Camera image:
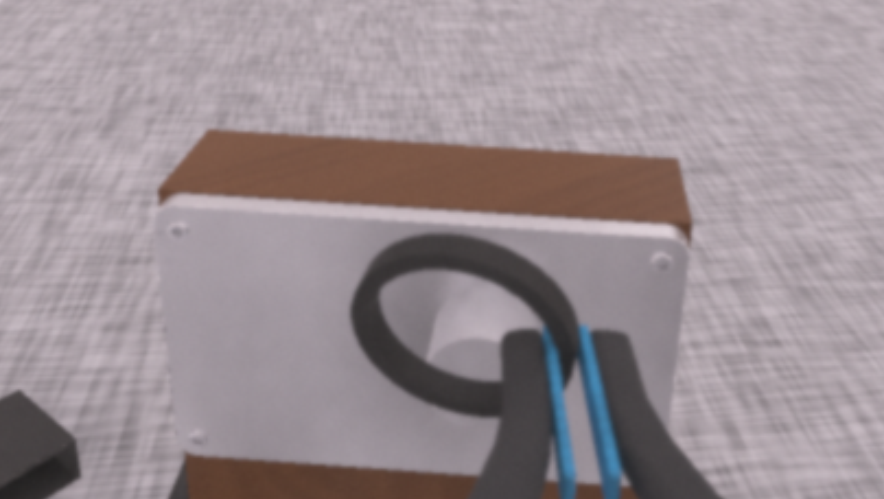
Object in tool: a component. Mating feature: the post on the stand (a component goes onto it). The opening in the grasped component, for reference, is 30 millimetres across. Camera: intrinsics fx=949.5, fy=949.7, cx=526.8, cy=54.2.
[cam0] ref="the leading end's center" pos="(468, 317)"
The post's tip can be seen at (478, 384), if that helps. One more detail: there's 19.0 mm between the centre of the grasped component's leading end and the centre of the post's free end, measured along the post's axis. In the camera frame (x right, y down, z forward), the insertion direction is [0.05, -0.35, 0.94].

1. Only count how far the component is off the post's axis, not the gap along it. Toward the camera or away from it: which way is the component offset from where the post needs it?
Toward
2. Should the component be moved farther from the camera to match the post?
Yes
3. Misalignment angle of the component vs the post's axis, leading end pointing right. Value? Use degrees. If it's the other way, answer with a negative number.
8
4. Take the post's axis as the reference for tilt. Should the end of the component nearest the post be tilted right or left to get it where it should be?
left
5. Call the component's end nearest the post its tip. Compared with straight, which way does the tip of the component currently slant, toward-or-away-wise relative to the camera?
Toward the camera
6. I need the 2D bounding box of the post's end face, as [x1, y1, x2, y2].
[423, 338, 533, 428]
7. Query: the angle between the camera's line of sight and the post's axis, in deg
40 degrees
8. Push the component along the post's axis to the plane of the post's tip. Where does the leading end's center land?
(479, 252)
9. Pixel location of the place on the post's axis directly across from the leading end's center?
(468, 459)
